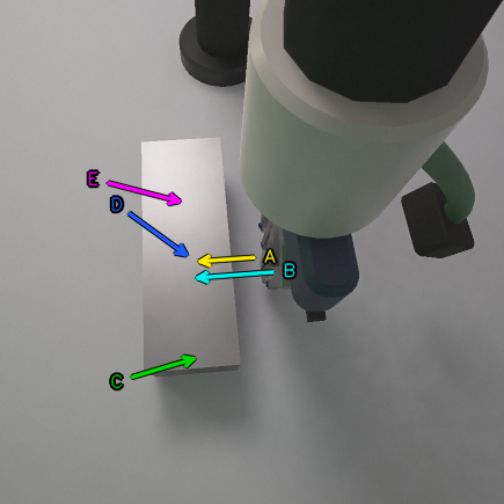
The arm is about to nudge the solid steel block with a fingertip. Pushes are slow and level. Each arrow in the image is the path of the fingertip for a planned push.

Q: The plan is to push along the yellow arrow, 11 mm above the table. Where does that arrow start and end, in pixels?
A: From (253, 257) to (200, 261)

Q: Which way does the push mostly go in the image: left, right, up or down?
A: left

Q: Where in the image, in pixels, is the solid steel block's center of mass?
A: (188, 254)

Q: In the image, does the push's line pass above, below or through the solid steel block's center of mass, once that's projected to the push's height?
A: Through it

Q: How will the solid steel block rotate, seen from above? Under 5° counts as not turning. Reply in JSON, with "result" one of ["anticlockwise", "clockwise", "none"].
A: {"result": "none"}
